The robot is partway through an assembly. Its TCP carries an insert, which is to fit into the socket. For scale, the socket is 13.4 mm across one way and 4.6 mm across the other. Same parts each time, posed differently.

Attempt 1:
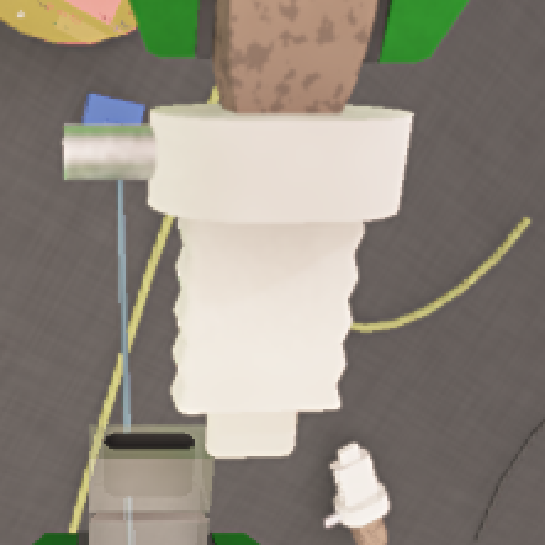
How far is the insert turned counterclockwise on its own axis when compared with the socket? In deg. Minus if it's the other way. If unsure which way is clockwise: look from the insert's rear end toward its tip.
+3
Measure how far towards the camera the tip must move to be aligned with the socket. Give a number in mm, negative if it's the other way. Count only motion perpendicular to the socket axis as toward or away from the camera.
-4.6
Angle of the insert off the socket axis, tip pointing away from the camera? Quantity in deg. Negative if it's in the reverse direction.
-2
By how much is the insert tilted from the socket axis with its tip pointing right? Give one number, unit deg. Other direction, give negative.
+1
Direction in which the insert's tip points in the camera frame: [0.00, 0.93, 0.37]

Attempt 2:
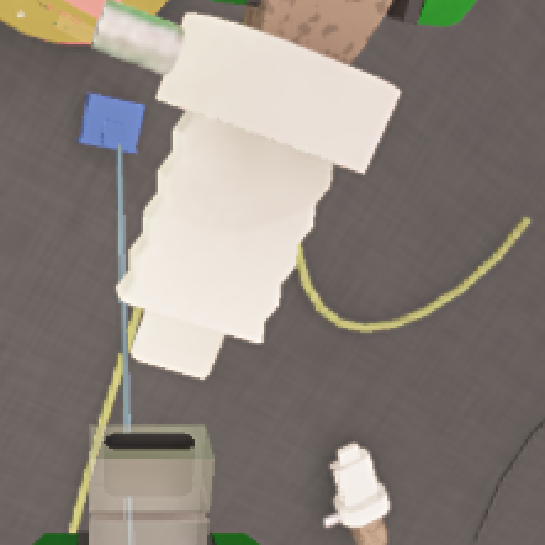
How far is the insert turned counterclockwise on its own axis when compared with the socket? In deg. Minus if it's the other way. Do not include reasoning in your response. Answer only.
+4
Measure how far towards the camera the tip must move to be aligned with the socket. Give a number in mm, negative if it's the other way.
+3.6
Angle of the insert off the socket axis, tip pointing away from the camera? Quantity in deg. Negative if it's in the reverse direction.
-8
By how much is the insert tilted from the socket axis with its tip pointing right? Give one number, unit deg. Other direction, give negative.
-18
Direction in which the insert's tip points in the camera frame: [-0.33, 0.90, 0.29]

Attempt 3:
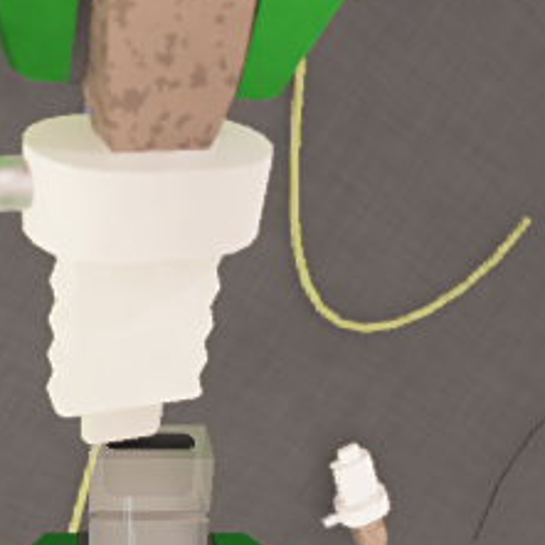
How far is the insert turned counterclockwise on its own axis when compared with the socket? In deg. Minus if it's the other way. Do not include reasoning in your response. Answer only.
+17
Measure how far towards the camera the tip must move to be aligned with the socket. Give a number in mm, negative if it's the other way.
+1.5
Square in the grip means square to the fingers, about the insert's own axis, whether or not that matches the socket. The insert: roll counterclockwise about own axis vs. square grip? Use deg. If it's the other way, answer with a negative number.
+1
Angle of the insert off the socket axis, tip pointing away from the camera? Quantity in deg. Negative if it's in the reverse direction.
+9
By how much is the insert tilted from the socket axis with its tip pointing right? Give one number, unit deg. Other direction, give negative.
-4
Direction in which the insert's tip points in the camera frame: [-0.07, 0.84, 0.54]

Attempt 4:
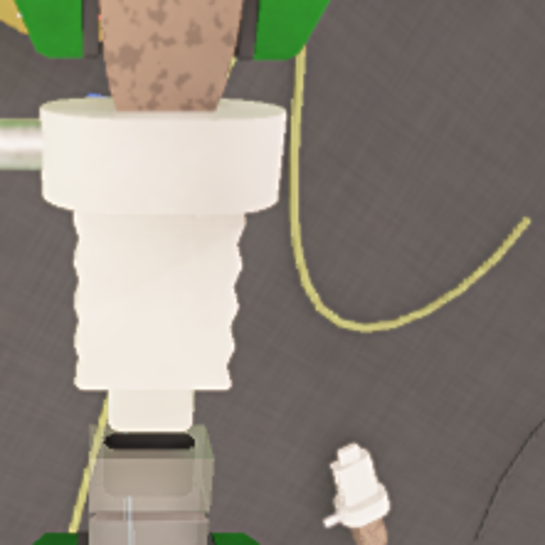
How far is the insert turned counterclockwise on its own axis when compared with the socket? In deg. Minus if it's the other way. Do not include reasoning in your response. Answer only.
0
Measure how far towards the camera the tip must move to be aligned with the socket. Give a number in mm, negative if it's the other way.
0.0
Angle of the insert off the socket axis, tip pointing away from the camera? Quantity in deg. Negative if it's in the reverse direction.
0
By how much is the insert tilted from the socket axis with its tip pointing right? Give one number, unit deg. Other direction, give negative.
0
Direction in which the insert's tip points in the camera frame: [-0.01, 0.91, 0.40]

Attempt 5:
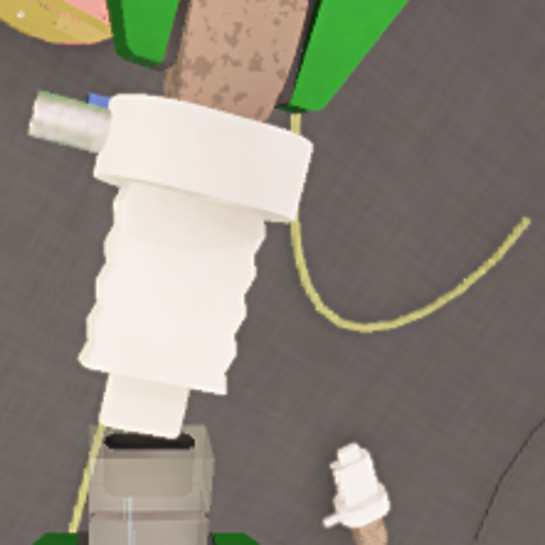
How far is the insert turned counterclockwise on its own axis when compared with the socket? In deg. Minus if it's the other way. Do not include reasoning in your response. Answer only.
+6
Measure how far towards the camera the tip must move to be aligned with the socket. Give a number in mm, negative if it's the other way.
+0.3
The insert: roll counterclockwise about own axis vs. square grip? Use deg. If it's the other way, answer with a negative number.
-6
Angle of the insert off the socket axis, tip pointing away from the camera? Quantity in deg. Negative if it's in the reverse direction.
-19
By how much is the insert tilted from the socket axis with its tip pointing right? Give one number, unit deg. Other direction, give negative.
-11
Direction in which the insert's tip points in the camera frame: [-0.22, 0.97, 0.09]

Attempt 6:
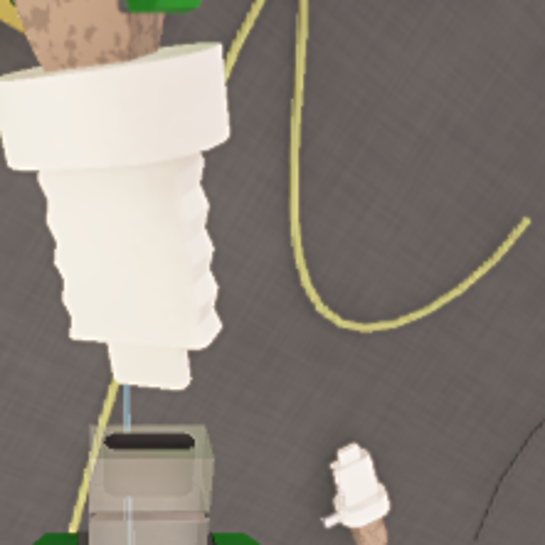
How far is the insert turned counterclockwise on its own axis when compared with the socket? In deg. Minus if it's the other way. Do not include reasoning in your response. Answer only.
-28
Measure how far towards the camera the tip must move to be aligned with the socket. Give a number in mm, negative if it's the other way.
+3.4
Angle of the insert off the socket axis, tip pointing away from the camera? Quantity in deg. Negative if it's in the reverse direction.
+1
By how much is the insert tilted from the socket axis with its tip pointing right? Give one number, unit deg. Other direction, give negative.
+10
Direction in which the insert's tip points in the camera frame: [0.16, 0.90, 0.40]

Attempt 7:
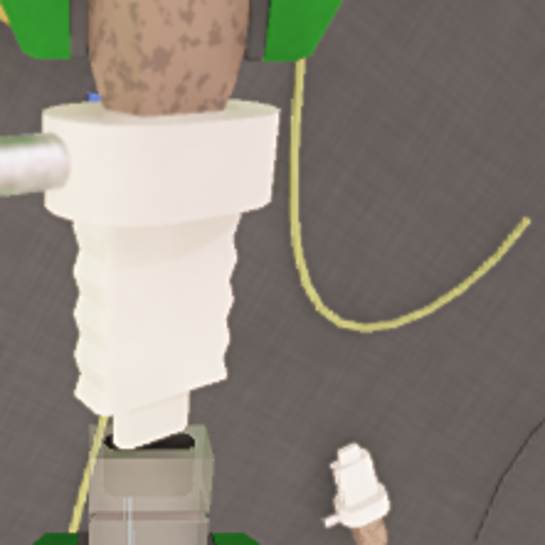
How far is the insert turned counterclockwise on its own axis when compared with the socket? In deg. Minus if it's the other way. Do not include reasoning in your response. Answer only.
+31
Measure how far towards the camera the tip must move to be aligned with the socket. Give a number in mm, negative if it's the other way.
-2.3
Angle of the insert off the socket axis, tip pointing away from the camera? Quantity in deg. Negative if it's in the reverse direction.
0
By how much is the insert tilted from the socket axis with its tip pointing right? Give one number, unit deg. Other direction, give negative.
0
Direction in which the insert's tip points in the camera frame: [-0.01, 0.91, 0.40]

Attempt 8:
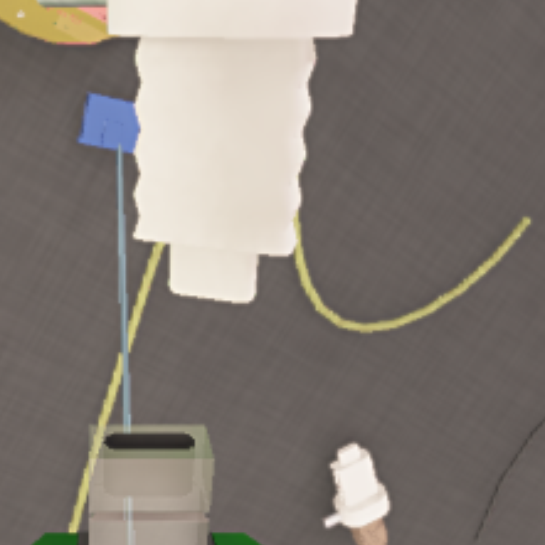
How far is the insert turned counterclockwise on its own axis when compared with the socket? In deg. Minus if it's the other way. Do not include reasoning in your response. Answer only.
-23
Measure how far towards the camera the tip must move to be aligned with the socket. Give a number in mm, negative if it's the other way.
+5.7
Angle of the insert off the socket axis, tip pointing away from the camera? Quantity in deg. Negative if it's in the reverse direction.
+1
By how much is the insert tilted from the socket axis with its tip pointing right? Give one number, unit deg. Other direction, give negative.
+1
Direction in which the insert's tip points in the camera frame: [0.01, 0.91, 0.41]
